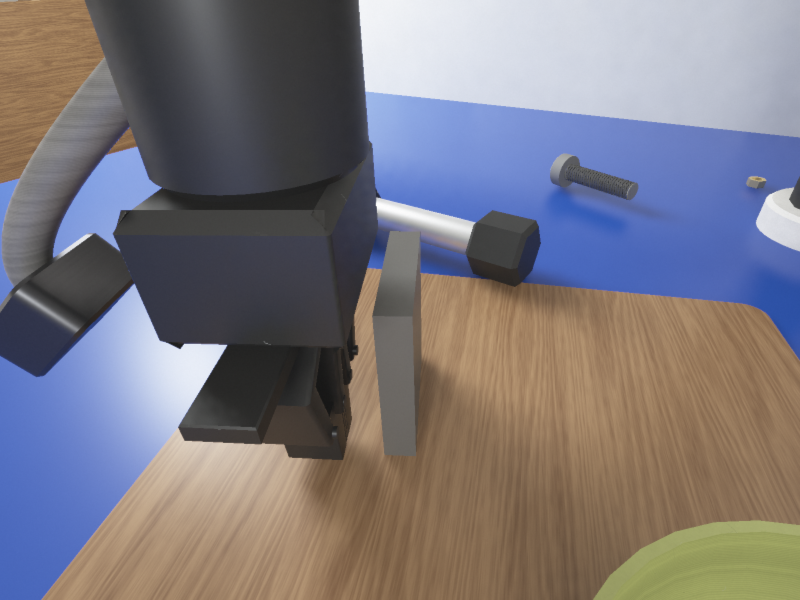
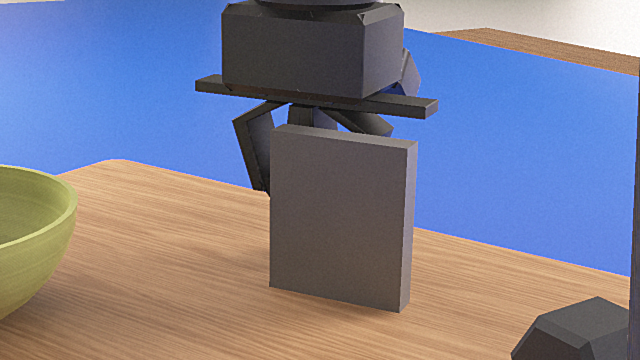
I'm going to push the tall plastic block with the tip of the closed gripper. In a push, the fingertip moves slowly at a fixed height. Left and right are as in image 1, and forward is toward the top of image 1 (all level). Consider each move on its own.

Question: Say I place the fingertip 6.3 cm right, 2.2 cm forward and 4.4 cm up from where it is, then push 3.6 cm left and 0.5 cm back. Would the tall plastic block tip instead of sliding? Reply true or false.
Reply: true

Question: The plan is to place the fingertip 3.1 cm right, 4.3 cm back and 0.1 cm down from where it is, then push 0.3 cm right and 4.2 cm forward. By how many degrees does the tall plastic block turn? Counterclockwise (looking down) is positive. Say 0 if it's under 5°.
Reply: 0

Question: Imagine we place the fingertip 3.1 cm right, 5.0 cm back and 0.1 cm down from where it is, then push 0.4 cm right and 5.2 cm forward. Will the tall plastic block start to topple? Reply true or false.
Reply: false
